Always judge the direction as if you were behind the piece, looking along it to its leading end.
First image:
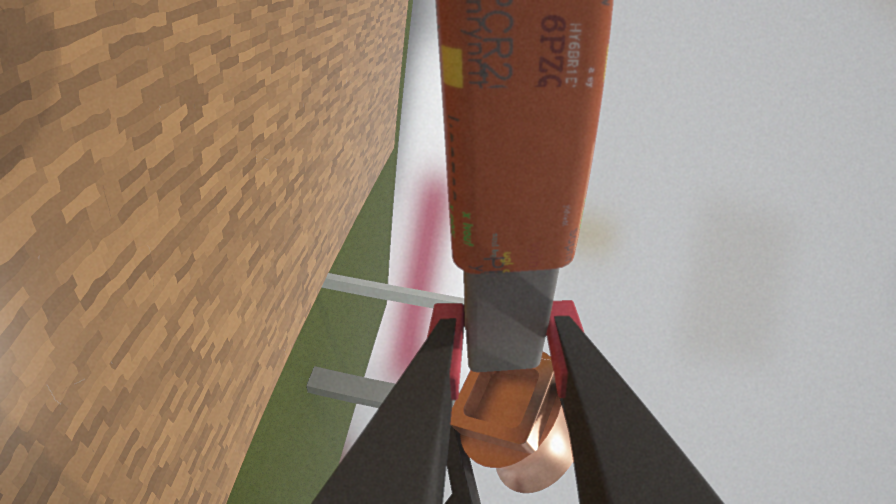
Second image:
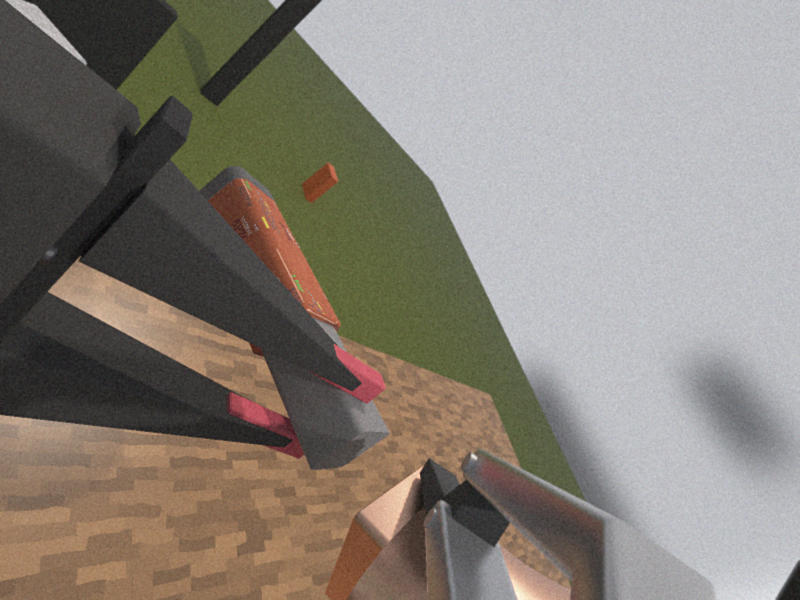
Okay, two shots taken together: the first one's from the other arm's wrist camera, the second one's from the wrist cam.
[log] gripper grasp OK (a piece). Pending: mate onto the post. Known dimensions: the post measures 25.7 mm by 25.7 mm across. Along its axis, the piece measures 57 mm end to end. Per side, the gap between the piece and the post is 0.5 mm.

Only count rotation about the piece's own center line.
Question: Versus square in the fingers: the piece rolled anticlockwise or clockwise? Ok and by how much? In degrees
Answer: anticlockwise, 29°

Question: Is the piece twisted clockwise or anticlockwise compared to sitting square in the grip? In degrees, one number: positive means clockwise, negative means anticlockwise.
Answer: -29
